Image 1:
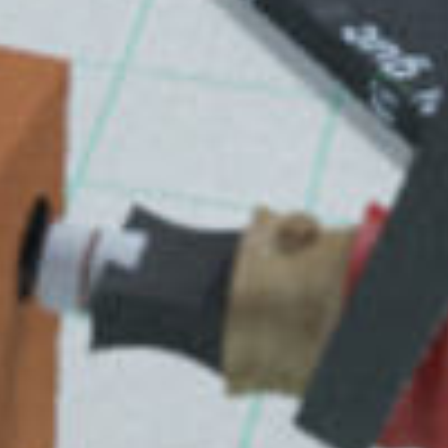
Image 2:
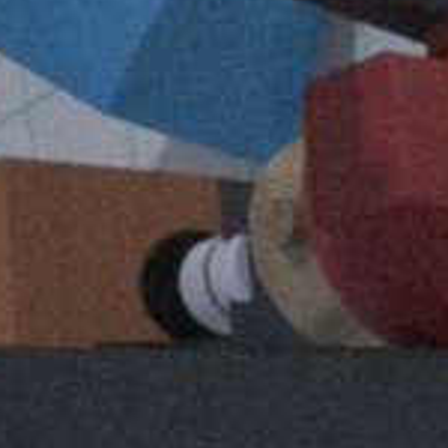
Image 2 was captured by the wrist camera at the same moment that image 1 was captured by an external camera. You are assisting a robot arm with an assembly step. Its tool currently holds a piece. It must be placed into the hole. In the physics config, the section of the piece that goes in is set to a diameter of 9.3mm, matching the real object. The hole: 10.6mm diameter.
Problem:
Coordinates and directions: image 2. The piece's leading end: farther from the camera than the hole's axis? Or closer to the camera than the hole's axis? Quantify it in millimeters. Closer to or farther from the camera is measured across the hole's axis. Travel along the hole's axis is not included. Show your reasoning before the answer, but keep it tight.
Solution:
Image 2: tip at [225, 287], hole at [199, 289]
Image 1: tip at [50, 264], hole at [33, 248]
Let g be the gap along the axis, d the offset away from image 2's camera, and s the offset downward in image 2
s ≈ 0.4 mm
In image 2 it looks 2.2 mm out along the axis: 0.52 g + 0.85 d = 2.2
In image 1 it looks 2.1 mm out along the axis: 0.97 g + 0.19 d - 0.17 s = 2.1
Solving: g = 2.0 mm, d = 1.4 mm
Answer: farther, 1.4 mm
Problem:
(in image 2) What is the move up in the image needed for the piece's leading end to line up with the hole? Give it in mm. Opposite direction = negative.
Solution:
0.4
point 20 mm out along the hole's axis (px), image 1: [217, 289]
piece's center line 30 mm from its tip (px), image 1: [333, 317]
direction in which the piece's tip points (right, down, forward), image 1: [-0.95, -0.13, 0.27]
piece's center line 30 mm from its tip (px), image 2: [422, 222]
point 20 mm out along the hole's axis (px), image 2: [325, 259]
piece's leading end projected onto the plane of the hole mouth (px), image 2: [214, 290]
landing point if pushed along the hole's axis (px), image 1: [32, 260]
